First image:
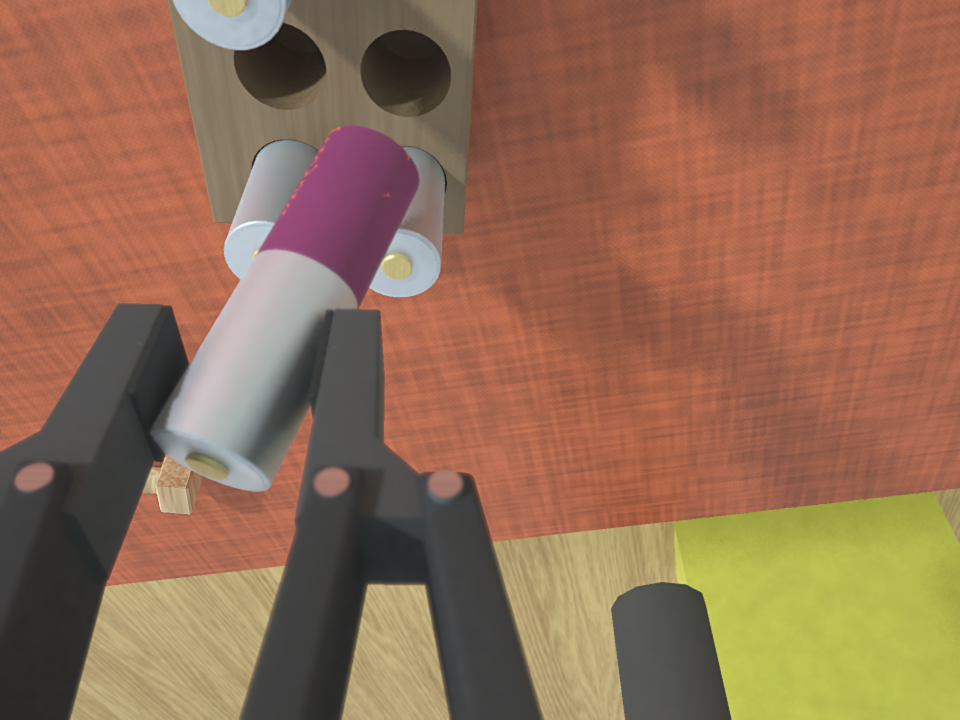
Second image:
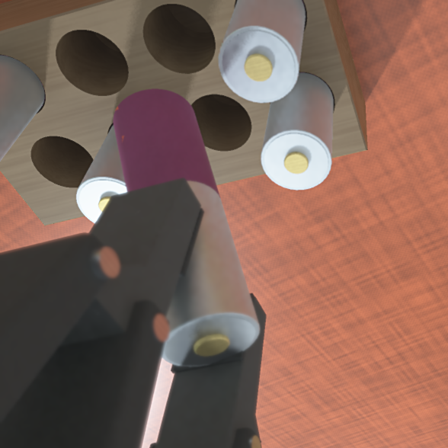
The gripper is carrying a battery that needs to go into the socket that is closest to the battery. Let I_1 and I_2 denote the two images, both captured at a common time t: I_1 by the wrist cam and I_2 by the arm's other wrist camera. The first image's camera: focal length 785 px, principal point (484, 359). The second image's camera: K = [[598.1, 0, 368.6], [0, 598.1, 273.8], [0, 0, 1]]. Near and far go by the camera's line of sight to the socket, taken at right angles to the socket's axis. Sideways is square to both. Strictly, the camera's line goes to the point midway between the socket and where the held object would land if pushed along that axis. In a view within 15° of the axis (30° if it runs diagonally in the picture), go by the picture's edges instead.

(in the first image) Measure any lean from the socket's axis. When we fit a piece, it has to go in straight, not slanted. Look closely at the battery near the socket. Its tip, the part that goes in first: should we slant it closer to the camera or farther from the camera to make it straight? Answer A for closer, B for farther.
B
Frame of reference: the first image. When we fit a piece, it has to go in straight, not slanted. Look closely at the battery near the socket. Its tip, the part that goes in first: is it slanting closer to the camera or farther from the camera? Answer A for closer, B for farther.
A
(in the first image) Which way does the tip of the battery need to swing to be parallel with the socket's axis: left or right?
Left
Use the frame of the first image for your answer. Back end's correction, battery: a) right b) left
a
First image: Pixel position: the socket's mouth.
(405, 75)
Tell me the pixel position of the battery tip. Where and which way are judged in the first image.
(372, 164)
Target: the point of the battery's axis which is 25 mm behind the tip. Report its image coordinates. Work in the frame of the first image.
(322, 255)
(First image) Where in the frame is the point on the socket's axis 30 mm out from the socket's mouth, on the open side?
(397, 137)
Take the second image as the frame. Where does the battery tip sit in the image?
(155, 120)
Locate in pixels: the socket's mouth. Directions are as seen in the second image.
(179, 40)
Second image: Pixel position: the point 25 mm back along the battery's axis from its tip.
(172, 187)
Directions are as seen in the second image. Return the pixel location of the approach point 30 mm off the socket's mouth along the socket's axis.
(158, 84)
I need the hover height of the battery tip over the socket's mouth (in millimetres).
42
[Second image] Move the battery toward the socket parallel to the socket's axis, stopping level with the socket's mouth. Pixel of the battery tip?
(185, 53)
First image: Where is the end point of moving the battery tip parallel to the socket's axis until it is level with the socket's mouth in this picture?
(387, 73)
